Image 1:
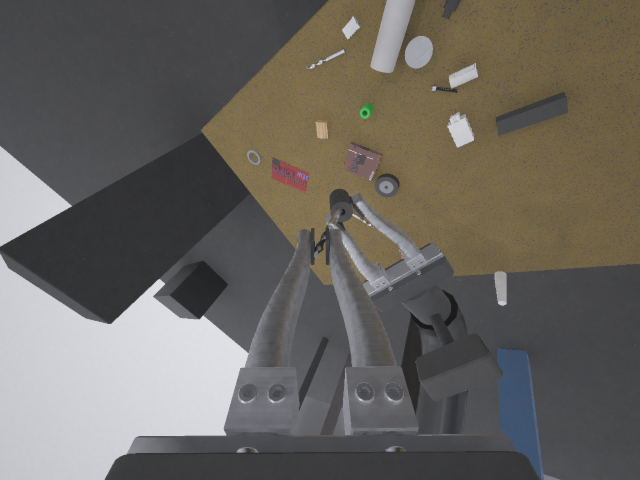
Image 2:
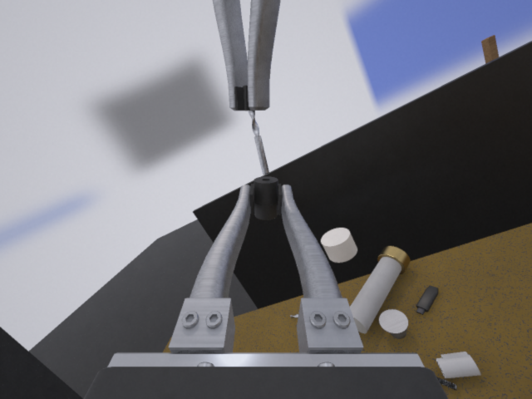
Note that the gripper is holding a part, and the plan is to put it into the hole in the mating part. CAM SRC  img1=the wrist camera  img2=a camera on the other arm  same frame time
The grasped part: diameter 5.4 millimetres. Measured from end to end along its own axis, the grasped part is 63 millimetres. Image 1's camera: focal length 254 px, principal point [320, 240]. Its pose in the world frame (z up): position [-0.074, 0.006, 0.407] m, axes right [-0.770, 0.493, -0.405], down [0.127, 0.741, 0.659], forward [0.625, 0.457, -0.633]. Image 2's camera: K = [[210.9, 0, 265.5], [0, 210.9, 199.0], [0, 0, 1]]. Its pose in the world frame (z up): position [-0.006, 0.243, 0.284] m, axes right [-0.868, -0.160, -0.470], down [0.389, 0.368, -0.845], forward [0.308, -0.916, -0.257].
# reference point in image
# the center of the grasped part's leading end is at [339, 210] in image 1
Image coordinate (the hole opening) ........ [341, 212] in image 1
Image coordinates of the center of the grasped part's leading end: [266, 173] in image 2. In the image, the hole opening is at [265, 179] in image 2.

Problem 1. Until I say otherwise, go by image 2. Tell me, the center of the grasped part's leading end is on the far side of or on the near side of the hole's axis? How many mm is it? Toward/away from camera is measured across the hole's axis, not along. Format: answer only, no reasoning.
4 mm to the far side
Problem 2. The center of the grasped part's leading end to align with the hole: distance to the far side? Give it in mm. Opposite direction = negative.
-4
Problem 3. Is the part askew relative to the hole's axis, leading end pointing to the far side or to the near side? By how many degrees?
10° to the near side
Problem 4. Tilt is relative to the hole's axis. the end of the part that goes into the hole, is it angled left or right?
right
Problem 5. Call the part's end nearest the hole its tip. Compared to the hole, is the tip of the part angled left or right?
Right.
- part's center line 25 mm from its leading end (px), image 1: [331, 224]
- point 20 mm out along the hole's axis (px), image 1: [343, 223]
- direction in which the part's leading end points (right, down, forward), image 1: [0.27, -0.50, 0.82]
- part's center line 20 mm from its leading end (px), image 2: [260, 147]
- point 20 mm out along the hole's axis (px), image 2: [265, 152]
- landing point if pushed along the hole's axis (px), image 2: [266, 178]
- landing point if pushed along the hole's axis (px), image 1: [338, 208]
